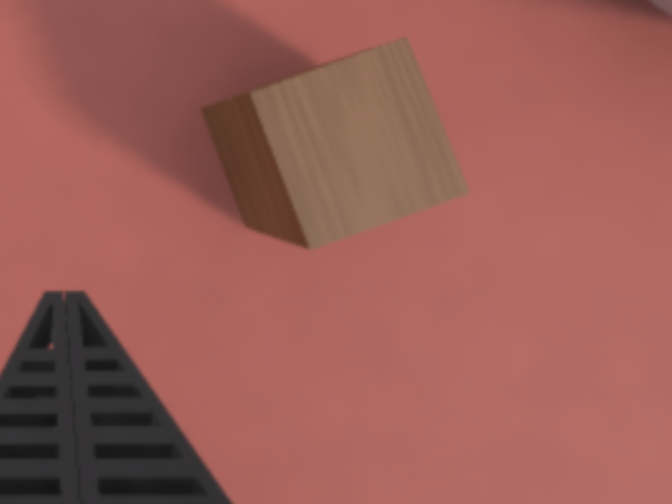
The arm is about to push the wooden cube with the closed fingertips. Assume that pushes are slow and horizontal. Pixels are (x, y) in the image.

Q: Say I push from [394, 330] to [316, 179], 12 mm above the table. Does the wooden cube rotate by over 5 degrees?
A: No
